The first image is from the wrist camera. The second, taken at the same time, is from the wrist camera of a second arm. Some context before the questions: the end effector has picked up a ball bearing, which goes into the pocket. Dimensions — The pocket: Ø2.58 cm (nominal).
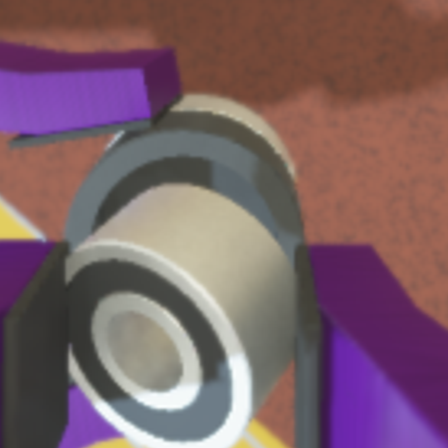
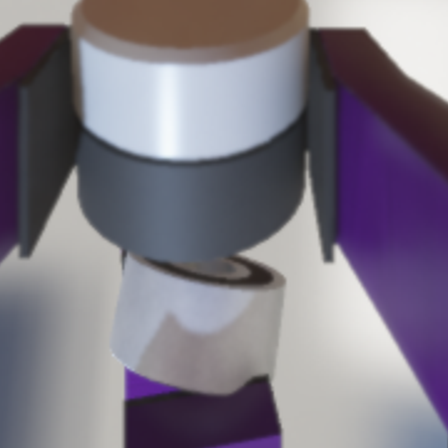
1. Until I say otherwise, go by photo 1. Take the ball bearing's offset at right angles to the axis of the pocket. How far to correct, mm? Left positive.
3.4 mm

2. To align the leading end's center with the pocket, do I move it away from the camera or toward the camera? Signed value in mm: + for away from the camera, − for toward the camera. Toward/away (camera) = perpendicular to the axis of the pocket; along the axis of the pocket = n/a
3.2

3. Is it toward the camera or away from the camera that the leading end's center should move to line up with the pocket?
Away

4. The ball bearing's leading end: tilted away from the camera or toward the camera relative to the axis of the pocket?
Toward

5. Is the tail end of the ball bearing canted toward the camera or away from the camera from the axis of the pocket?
Away

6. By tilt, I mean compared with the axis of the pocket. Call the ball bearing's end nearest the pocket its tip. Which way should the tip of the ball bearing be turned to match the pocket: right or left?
Left

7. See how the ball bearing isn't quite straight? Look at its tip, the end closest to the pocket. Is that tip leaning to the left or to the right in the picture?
Right
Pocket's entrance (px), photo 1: [183, 250]
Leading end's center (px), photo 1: [205, 284]
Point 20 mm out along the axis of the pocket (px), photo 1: [169, 310]
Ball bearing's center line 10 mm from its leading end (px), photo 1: [156, 338]
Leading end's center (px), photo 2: [206, 263]
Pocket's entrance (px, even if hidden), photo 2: [192, 175]
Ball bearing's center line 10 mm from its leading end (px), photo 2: [194, 339]
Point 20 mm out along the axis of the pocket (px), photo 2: [193, 294]
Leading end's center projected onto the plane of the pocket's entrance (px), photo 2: [206, 156]
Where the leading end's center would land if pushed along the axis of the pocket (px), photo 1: [213, 232]

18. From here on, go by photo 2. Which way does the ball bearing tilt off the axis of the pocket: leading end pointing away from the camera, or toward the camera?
Away

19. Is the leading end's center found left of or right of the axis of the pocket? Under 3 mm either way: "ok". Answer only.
ok
